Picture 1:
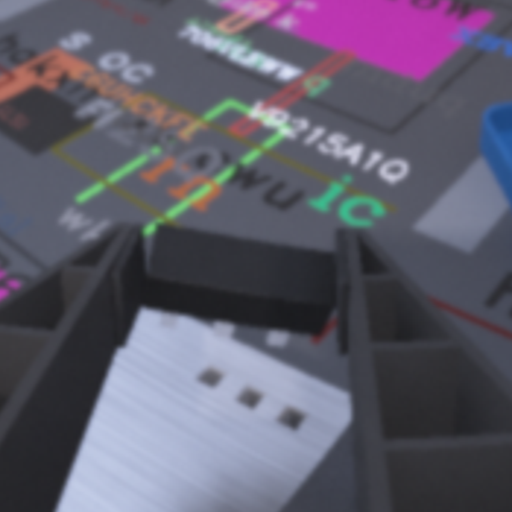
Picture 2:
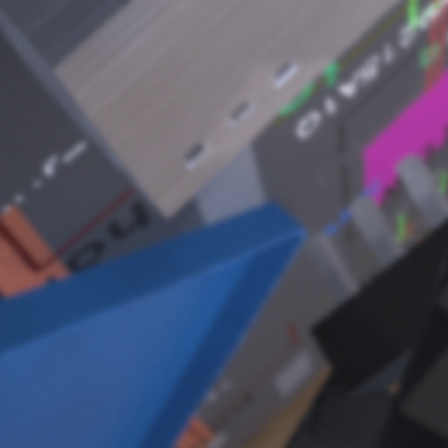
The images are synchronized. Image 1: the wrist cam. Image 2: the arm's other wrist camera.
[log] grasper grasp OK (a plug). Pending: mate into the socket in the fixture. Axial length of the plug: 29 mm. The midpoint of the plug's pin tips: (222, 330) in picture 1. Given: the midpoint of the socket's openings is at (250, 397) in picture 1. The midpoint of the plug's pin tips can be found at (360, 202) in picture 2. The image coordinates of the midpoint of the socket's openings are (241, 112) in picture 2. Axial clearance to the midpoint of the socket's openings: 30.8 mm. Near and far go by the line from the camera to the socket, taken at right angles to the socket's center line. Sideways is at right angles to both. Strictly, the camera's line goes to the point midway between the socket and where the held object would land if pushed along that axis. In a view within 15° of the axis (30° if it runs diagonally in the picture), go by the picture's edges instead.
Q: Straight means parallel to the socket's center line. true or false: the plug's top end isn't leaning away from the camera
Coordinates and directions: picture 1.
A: true
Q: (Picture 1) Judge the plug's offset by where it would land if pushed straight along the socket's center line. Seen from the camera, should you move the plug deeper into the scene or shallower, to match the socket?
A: Deeper
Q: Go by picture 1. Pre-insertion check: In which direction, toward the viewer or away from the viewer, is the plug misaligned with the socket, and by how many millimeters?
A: Toward the viewer, 4 mm
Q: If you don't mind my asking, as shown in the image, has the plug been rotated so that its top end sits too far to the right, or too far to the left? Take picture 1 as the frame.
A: Its top end sits 11° too far to the right.
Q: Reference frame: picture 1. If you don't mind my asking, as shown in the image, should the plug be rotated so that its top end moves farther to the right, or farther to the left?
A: Its top end should move 11° farther to the left.
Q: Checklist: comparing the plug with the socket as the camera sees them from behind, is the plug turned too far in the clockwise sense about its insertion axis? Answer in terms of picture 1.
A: No
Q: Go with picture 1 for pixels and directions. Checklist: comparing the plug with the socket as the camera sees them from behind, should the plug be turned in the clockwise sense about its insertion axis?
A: Yes
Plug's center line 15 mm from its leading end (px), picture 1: (233, 298)
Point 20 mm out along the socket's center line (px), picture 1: (246, 346)
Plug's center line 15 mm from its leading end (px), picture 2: (401, 271)
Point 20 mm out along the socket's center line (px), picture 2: (315, 180)
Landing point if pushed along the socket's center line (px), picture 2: (241, 94)
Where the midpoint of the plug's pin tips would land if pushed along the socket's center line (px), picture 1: (231, 410)
